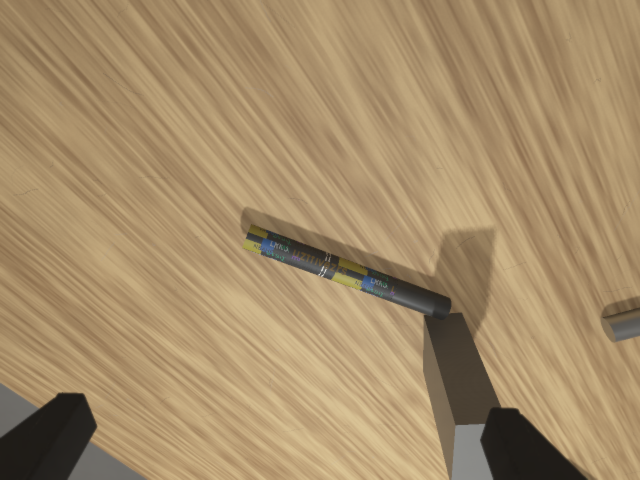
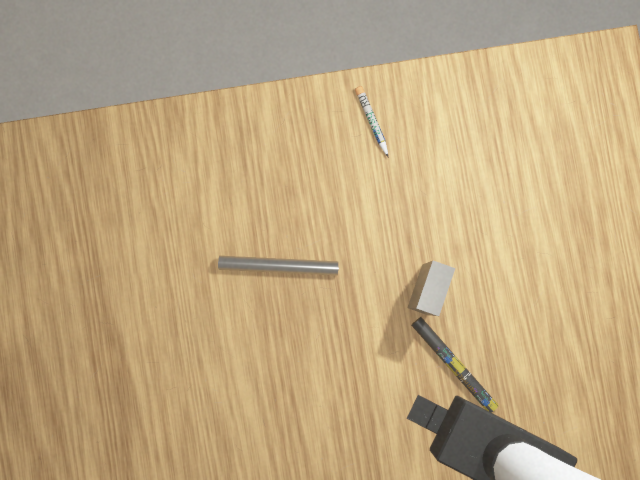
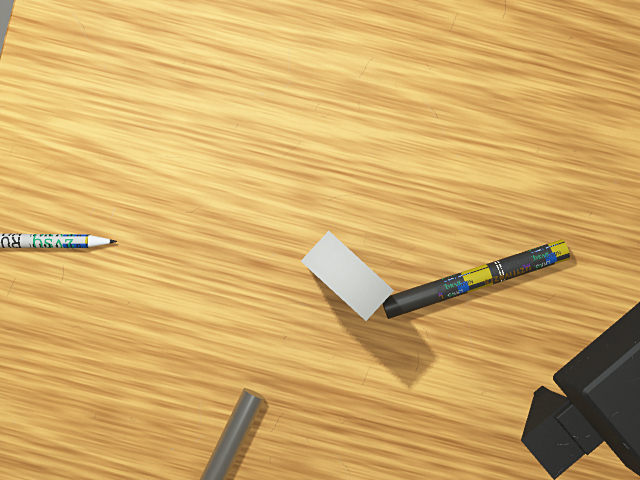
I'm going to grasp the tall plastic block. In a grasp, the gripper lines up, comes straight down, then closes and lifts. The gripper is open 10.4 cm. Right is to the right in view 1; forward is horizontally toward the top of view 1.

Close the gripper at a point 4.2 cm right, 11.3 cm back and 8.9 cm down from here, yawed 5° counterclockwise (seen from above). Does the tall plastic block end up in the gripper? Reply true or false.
false
